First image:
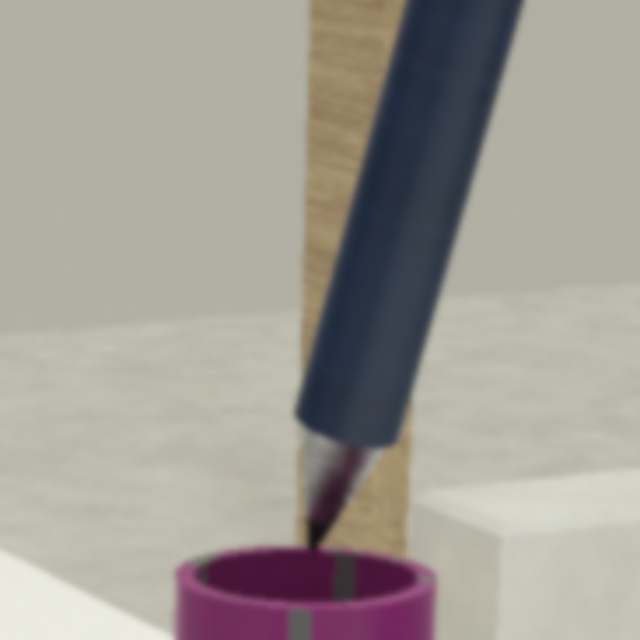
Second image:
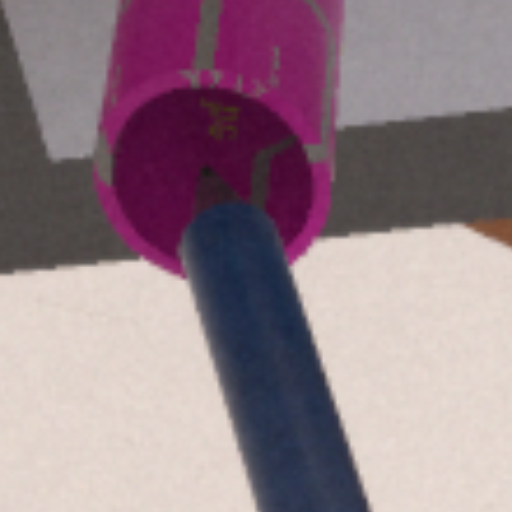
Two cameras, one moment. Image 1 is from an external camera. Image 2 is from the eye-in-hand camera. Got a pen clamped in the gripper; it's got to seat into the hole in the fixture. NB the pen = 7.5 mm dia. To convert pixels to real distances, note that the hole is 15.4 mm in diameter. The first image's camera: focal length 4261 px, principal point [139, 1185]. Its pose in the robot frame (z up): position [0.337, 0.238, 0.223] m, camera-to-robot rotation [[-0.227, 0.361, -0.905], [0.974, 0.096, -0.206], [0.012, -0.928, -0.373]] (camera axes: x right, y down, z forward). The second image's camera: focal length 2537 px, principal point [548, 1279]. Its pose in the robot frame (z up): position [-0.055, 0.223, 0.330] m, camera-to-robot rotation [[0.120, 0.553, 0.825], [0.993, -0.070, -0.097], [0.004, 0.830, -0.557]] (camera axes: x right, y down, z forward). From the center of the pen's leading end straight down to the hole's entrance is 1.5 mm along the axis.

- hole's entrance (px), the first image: [306, 575]
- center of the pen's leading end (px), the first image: [312, 548]
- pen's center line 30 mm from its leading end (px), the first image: [428, 129]
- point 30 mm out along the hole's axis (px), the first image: [318, 128]
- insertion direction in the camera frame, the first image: [-0.01, 0.93, 0.37]
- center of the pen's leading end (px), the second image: [205, 169]
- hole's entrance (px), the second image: [212, 181]
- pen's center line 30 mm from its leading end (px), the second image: [290, 438]
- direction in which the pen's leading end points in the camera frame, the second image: [-0.26, -0.84, 0.48]
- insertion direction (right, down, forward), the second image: [0.00, -0.83, 0.56]
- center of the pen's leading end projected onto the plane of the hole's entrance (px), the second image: [206, 158]
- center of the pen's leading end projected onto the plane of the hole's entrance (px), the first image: [311, 569]
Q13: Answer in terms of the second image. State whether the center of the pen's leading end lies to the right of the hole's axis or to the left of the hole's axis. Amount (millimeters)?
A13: left, 0.6 mm
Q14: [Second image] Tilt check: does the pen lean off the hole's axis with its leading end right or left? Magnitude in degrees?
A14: left, 16 degrees
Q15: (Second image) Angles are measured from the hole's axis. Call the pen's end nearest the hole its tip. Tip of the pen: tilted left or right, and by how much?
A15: Left by 16°
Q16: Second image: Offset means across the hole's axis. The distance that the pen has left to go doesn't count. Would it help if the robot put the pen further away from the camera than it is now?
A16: Yes
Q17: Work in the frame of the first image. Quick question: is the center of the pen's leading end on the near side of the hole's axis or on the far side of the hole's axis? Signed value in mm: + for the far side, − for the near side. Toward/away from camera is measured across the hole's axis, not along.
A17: 1.9
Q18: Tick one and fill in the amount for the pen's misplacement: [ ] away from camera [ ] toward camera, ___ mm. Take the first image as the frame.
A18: Away from camera, 1.9 mm
